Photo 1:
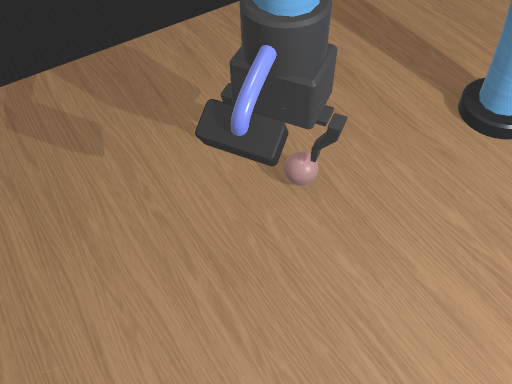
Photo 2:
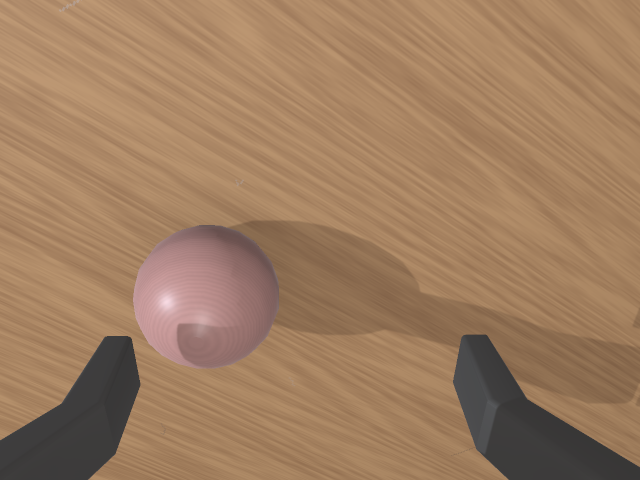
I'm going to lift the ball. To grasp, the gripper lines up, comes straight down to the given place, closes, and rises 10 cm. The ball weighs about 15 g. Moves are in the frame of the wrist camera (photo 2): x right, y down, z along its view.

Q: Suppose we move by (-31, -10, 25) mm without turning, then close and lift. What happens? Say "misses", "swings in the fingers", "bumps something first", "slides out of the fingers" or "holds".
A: holds
